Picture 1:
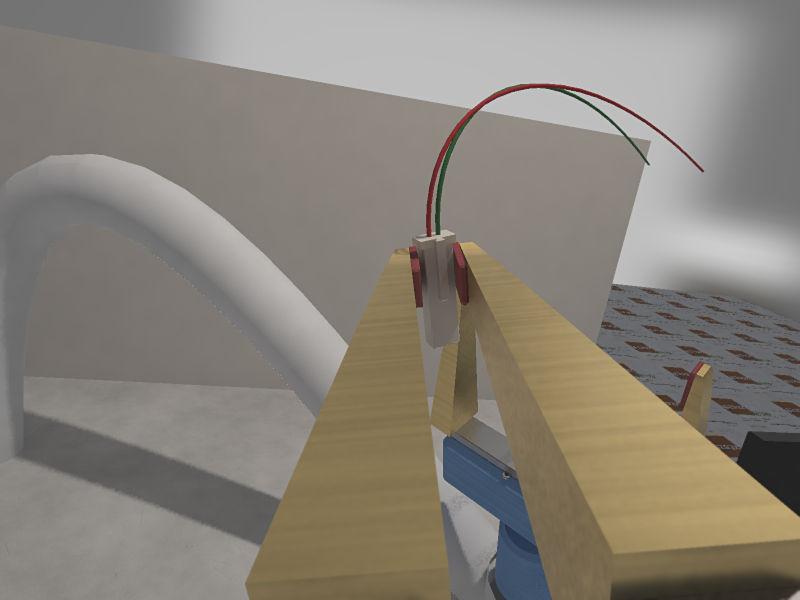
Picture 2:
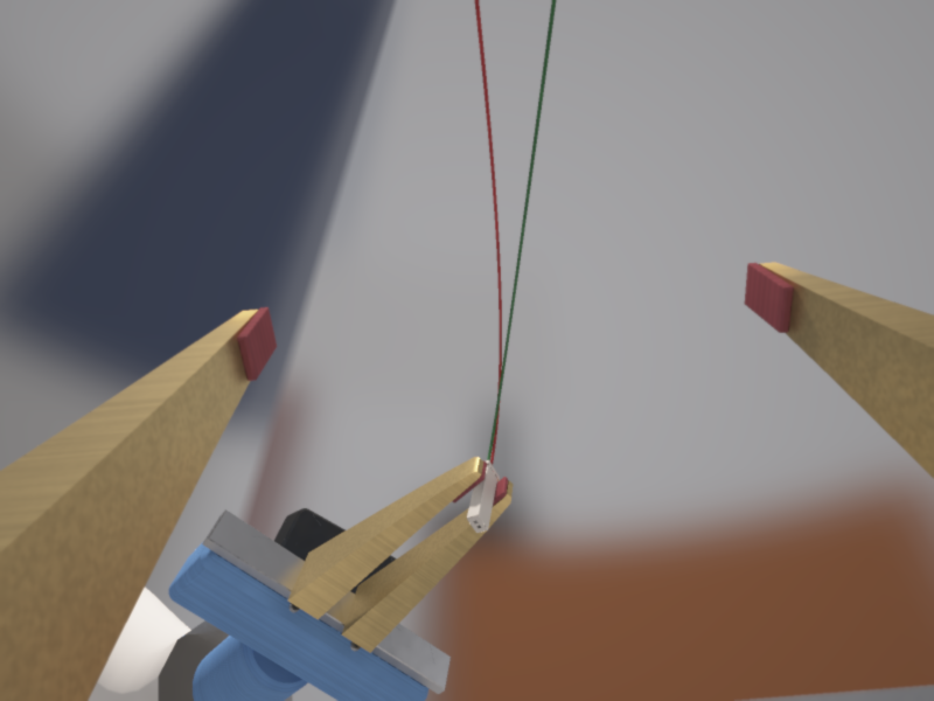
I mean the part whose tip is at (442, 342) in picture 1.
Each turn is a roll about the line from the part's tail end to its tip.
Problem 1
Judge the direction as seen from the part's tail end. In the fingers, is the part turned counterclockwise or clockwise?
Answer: Counterclockwise
